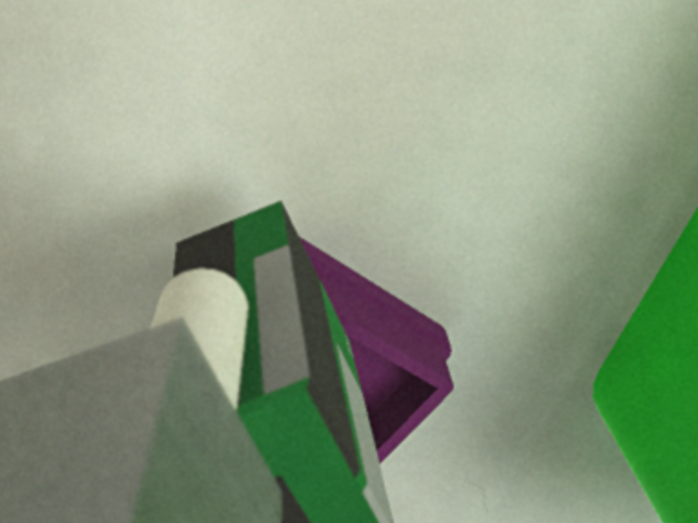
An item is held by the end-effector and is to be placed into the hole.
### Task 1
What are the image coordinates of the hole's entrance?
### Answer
[331, 382]
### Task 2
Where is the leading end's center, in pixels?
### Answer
[268, 292]
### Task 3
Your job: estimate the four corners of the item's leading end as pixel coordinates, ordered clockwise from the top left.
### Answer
[183, 241], [278, 203], [342, 336], [259, 371]
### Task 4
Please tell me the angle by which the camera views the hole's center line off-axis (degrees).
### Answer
44.0
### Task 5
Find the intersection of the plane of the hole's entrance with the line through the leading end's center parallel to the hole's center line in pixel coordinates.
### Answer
[269, 279]
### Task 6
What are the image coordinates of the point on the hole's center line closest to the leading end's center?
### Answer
[332, 397]
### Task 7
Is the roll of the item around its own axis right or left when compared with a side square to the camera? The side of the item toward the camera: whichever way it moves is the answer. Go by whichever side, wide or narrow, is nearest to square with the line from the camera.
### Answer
left
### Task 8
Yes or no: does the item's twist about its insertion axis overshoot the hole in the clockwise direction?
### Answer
Yes
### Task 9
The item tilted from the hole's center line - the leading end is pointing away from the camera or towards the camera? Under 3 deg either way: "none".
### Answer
towards
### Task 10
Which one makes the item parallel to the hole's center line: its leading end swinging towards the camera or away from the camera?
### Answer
away
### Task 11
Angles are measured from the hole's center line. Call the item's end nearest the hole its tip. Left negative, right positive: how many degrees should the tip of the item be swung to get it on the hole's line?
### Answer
5.7°
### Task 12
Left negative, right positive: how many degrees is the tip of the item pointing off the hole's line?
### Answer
-5.7°
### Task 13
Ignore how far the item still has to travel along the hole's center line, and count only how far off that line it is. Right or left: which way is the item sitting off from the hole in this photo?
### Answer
left
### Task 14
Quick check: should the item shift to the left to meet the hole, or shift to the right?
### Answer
It should shift to the right.
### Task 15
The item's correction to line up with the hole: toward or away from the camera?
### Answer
Away
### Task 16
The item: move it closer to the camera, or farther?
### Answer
Farther
